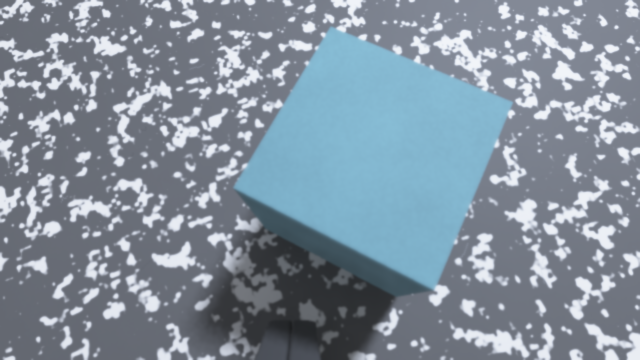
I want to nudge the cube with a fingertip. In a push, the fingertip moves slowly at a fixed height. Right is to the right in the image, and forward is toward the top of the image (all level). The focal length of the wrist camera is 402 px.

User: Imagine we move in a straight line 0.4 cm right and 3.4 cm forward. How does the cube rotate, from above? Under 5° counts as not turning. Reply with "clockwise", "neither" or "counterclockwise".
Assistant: clockwise
